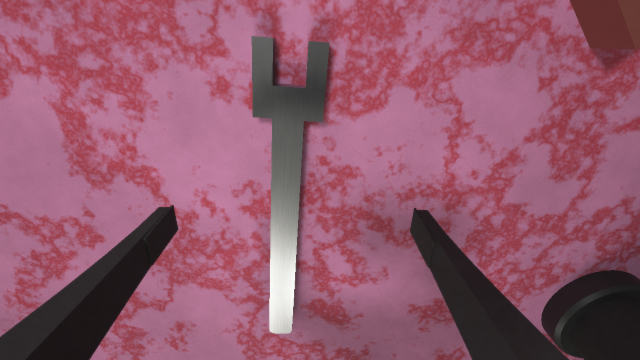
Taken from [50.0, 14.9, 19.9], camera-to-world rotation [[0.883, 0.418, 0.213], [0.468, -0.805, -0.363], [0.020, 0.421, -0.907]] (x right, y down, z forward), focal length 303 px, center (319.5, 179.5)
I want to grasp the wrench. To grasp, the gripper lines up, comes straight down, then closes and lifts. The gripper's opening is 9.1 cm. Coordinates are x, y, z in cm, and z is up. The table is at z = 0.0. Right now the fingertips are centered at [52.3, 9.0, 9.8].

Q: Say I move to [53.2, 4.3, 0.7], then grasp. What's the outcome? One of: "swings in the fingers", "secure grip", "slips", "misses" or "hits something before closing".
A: secure grip

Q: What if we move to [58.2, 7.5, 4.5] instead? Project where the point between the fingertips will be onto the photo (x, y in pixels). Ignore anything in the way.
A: [376, 227]

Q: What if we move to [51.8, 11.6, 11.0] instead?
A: [316, 169]
